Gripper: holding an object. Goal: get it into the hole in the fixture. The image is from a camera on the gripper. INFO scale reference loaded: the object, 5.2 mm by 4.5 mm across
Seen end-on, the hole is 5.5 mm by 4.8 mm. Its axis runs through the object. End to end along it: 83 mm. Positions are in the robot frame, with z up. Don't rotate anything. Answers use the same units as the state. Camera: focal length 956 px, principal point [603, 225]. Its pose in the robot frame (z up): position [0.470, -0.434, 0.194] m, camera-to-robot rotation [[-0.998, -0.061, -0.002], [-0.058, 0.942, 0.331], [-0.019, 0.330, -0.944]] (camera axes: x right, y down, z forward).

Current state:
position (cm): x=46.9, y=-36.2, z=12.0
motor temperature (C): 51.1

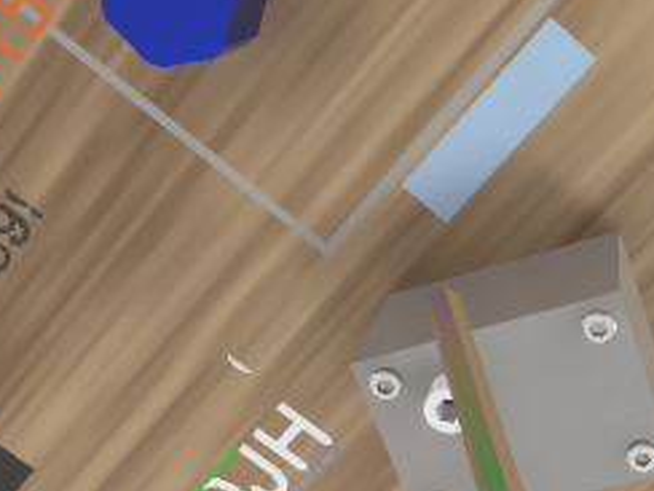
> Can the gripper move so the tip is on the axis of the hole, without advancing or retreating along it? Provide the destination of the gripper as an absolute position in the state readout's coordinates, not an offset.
x=47.2, y=-32.9, z=12.0
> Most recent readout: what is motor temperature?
51.1 C
